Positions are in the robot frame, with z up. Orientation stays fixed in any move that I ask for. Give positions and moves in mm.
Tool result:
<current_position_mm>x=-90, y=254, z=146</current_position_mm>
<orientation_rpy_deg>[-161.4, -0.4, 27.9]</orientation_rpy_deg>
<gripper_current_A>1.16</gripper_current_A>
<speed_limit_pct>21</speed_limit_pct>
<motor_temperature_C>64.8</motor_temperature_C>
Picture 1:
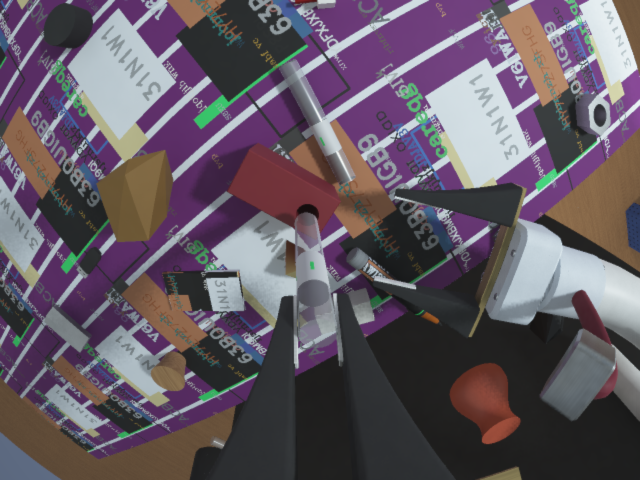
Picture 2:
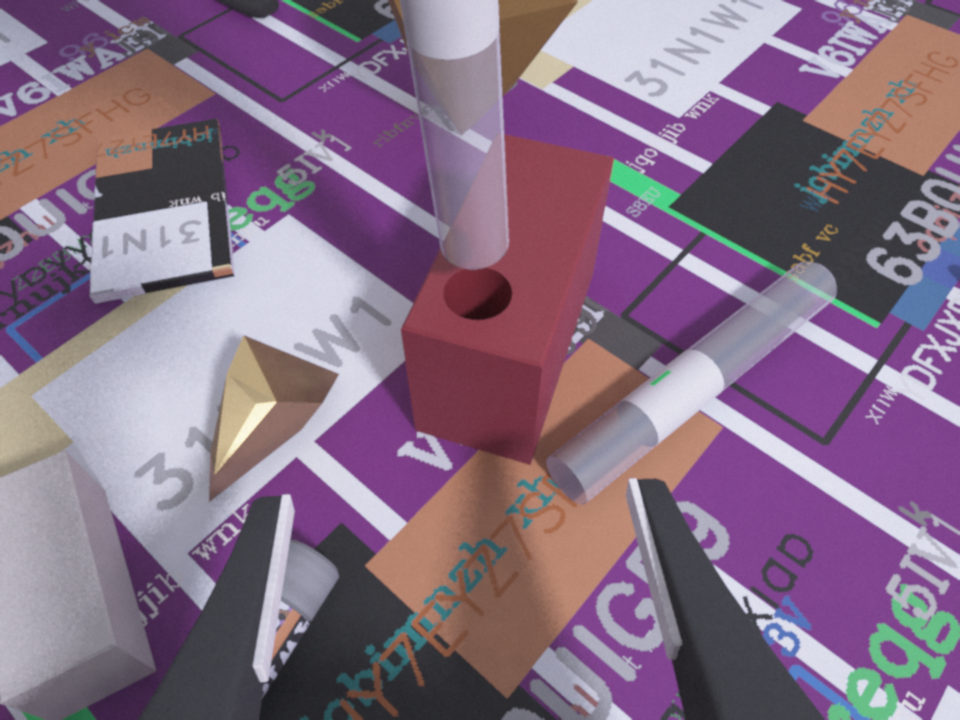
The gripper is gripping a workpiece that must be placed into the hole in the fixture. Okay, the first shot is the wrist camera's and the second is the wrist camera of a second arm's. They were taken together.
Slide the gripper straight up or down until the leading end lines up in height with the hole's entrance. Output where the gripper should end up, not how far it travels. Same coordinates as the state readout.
x=-90, y=254, z=131
